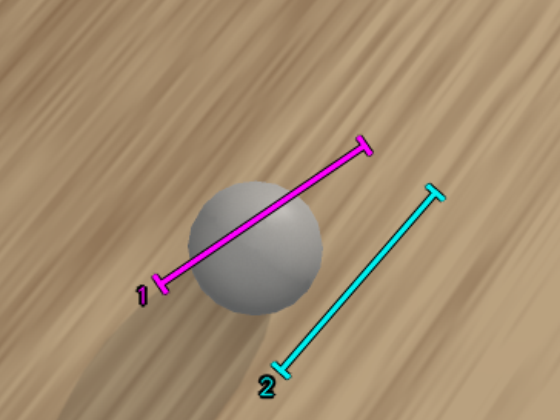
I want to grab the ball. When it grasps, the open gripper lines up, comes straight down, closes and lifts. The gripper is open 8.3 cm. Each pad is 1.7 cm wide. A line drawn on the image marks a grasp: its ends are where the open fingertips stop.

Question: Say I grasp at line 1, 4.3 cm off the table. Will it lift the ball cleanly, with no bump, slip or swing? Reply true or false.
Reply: false
